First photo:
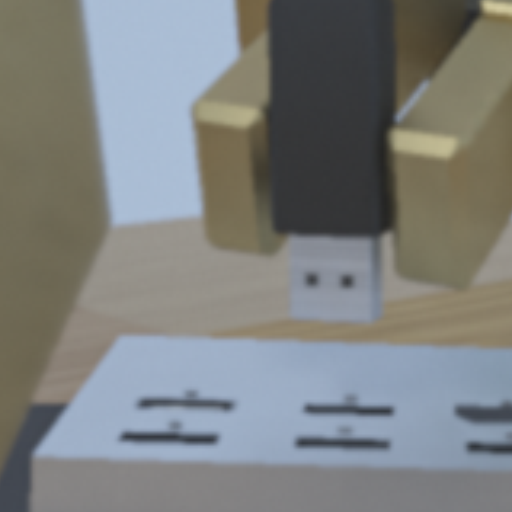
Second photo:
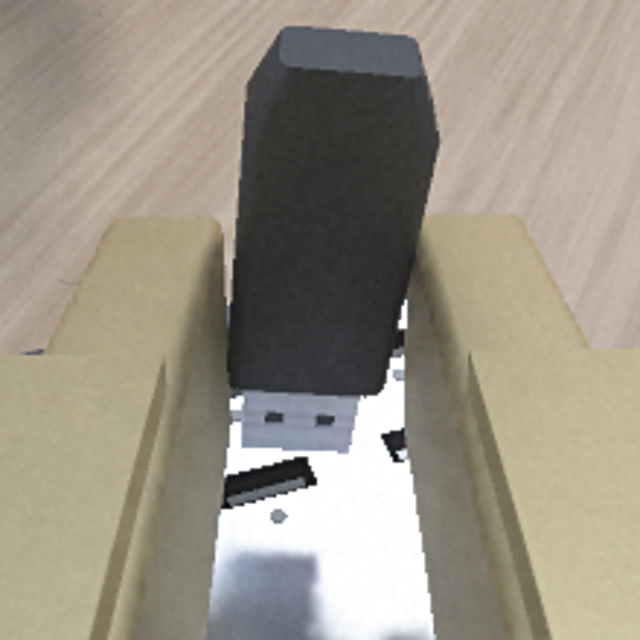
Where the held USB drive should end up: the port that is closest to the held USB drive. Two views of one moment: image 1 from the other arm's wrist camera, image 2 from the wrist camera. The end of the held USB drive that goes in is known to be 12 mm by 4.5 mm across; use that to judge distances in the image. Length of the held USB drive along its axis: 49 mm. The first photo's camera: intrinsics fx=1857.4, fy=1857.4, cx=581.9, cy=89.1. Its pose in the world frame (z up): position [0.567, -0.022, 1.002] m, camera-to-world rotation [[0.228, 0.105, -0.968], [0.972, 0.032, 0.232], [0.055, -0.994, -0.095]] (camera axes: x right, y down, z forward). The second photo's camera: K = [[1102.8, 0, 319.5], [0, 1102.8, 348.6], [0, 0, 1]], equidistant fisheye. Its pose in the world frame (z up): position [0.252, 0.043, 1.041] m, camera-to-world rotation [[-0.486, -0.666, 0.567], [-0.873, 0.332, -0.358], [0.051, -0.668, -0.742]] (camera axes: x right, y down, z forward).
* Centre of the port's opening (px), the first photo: [348, 410]
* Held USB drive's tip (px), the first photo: [336, 318]
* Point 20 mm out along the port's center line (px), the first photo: [355, 265]
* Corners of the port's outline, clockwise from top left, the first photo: [304, 403], [394, 406], [393, 416], [302, 413]
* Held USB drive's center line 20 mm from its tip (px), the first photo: [334, 174]
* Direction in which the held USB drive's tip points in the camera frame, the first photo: [0.00, 1.00, 0.10]
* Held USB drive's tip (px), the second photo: [294, 436]
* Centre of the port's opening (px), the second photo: [264, 482]
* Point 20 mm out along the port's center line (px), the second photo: [266, 373]
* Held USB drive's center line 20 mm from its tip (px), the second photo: [313, 307]
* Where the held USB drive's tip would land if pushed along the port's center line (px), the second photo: [291, 497]
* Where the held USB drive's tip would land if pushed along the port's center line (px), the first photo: [332, 403]
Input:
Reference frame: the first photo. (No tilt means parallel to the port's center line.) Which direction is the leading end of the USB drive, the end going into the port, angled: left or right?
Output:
right
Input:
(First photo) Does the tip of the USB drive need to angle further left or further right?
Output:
Further left
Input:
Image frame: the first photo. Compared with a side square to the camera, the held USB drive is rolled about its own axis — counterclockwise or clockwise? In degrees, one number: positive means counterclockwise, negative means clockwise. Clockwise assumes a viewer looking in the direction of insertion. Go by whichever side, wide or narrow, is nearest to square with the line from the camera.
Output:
-23
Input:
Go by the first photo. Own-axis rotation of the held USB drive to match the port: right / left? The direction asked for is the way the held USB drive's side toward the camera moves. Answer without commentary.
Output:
Right
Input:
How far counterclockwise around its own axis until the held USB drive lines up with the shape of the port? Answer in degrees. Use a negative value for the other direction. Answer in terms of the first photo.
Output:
20
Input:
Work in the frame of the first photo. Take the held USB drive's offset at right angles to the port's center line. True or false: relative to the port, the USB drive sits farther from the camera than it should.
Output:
True
